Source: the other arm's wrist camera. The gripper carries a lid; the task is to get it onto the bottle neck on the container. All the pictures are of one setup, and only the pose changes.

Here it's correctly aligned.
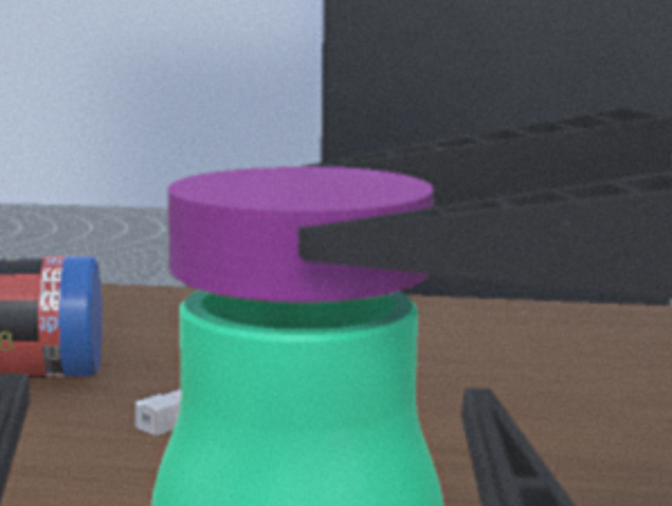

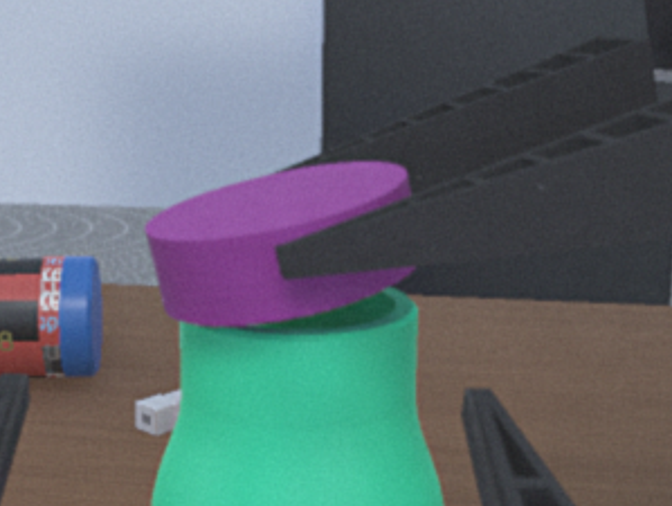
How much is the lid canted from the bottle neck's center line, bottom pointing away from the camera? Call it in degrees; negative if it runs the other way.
2
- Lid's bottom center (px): (291, 278)
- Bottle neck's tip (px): (298, 302)
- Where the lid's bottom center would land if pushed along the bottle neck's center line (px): (291, 306)

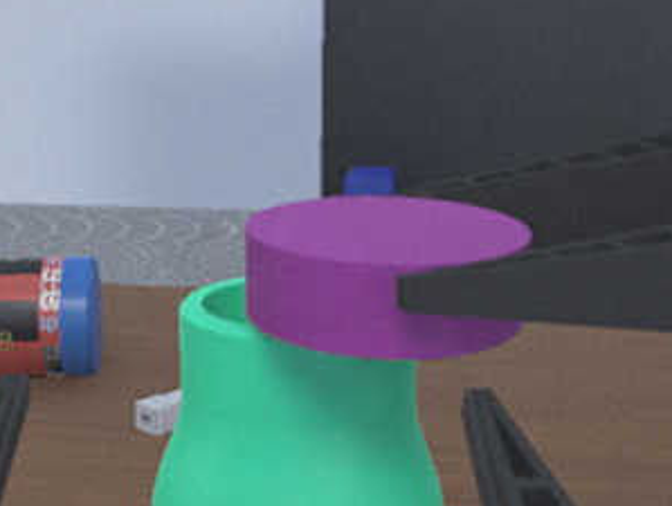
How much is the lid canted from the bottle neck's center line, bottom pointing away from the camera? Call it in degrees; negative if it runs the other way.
2
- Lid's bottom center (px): (382, 312)
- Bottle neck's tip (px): (298, 302)
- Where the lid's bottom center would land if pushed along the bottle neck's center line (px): (382, 323)

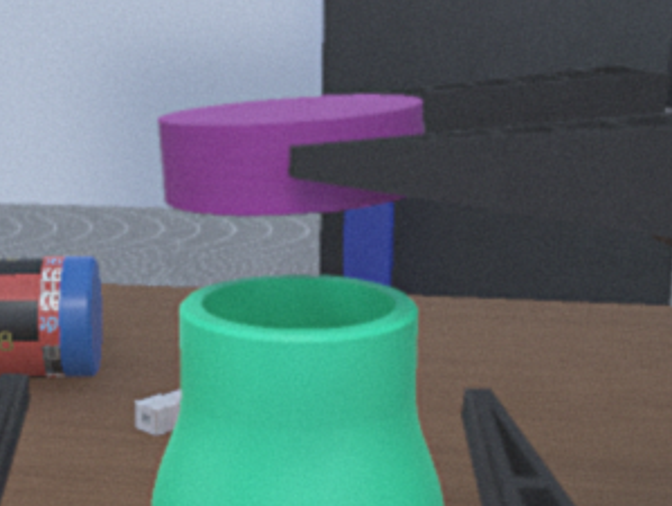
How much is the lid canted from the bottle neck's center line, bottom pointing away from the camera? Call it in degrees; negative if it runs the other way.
-1
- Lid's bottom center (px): (293, 191)
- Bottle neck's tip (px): (298, 302)
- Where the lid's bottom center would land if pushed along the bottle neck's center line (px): (293, 297)

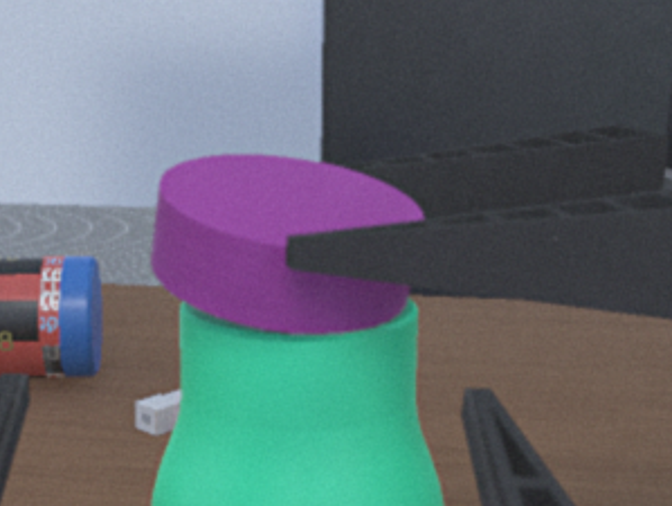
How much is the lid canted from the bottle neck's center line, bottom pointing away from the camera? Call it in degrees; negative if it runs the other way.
9
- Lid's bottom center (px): (279, 275)
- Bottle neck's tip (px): (298, 302)
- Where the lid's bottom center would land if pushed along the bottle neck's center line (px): (279, 302)

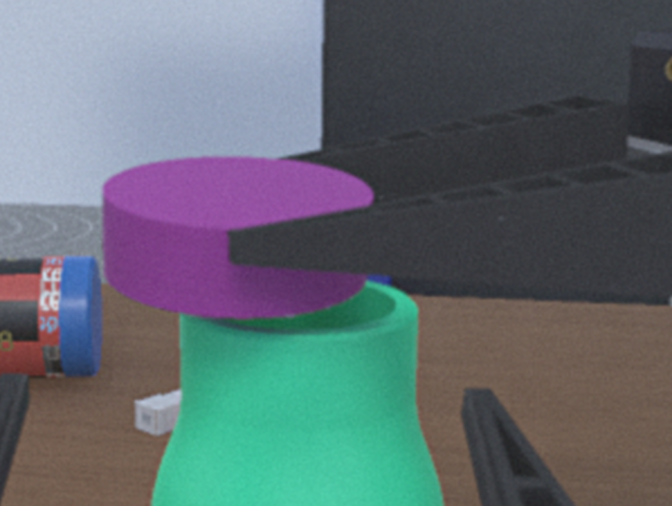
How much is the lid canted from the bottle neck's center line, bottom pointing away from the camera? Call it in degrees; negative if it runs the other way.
6
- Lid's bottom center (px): (235, 270)
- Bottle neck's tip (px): (298, 302)
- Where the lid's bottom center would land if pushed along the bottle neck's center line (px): (235, 307)

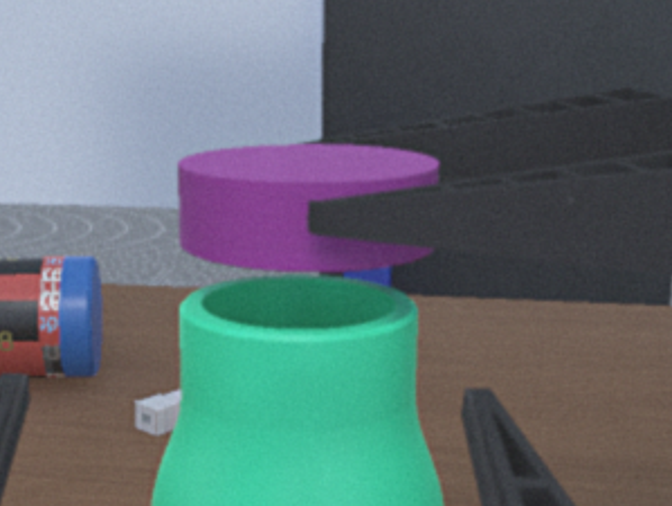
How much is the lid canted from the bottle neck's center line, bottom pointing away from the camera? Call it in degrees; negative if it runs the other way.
0
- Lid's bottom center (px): (306, 242)
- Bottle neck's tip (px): (298, 302)
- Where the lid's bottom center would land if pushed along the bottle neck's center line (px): (306, 296)
